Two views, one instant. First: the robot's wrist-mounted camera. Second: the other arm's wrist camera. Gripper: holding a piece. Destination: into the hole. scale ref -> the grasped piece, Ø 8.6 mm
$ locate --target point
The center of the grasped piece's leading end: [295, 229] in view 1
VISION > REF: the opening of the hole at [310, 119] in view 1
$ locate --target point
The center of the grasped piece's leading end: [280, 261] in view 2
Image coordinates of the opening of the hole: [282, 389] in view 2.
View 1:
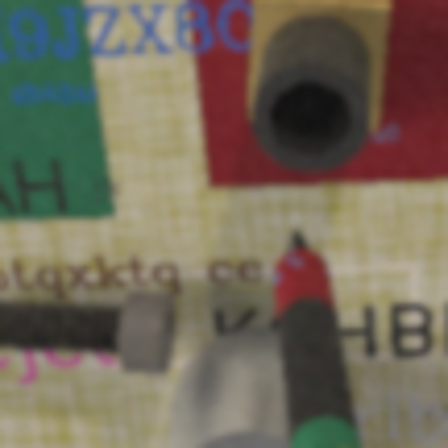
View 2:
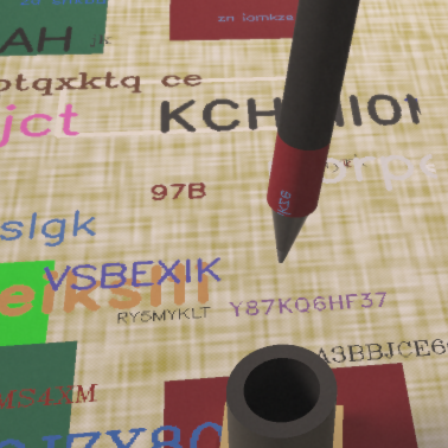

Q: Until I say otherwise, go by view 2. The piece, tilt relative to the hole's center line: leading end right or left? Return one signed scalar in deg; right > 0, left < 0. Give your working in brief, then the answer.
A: Leading end at [280, 261]
50 mm back along its center line: [325, 22]
If it were straight, that would be at [283, 30]
The difference has a component of 41.5 px right
At about 6.97 px/mm, that's 41.5 / 6.97 = 6.0 mm
Its rear end leans asin(6.0 / 50) = 7° that way, so its leading end points left
Final answer: -7
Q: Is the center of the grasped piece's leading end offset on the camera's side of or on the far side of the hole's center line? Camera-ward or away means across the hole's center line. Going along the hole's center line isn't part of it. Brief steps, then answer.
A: View 2: leading end at [280, 261], hole at [282, 389]
View 1: leading end at [295, 229], hole at [310, 119]
Let g be the gap along the axis, d the offset away from view 2's camera, and s the offset to the right in view 2
s ≈ -0.6 mm
In view 2 it looks 21.9 mm out along the axis: 0.56 g + 0.83 d = 21.9
In view 1 it looks 17.7 mm out along the axis: 0.43 g - 0.9 d - 0.08 s = 17.7
Solving: g = 39.9 mm, d = -0.5 mm
Final answer: Camera's side
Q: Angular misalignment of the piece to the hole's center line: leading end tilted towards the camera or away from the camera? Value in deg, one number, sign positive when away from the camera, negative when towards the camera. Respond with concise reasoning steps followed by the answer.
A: If it were straight, the piece would be seen about 41° from end-on
It's seen about 45° from end-on
Its rear end leans 45 - 41 = 4° away from the camera, so its leading end points towards the camera
Final answer: -4
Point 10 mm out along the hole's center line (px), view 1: [308, 142]
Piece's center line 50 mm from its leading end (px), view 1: [320, 408]
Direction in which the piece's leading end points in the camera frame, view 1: [-0.10, -0.41, 0.91]
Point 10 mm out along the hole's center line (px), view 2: [282, 360]
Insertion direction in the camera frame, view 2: [-0.09, 0.73, 0.68]
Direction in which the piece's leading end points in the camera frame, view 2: [-0.21, 0.76, 0.62]
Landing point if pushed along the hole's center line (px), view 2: [279, 392]
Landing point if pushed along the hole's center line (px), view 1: [307, 122]
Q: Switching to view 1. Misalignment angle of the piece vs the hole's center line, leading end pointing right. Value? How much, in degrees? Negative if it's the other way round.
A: -7
